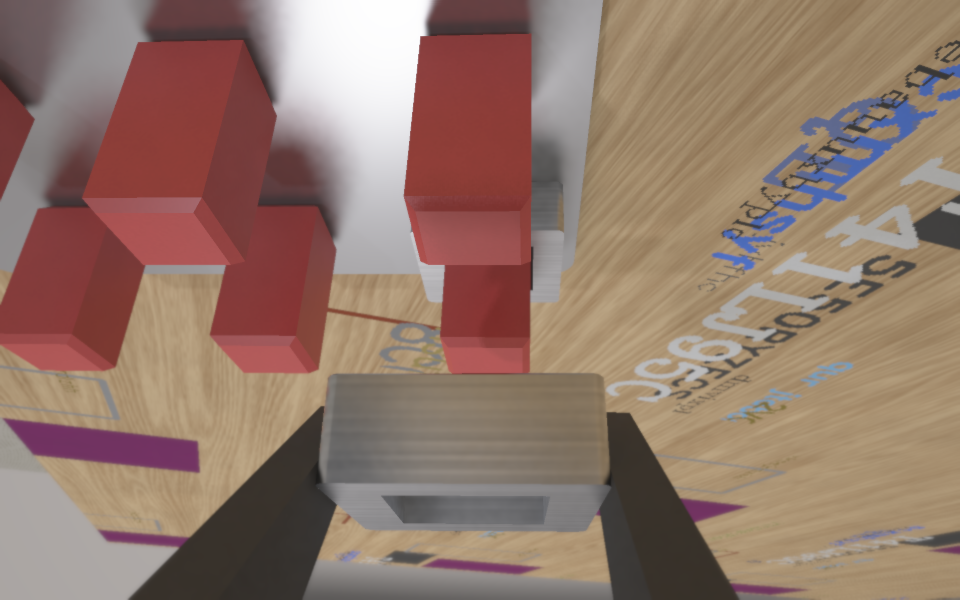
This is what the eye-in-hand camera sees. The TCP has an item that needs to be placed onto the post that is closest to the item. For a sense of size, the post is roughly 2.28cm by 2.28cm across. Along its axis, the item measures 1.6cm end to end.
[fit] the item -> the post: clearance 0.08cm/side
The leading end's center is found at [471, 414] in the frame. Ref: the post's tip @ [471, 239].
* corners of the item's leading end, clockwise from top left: [325, 372], [605, 372], [581, 446], [373, 445]
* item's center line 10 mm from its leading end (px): [470, 474]
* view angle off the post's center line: 58°
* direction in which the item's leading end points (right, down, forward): [0.01, -0.90, 0.44]
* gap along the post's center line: 35 mm
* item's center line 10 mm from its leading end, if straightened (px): [468, 474]
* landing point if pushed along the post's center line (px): [478, 239]
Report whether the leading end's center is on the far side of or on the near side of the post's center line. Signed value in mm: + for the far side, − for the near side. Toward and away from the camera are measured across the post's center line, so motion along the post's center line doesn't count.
0
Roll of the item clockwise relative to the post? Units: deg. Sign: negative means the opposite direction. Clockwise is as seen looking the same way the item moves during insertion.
1
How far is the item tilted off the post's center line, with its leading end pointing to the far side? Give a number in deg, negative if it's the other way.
-1
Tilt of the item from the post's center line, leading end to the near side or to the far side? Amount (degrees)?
1° to the near side
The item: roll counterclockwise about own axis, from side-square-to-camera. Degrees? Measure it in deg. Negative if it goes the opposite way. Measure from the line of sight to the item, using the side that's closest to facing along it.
3
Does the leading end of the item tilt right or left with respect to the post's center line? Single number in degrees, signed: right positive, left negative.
-1
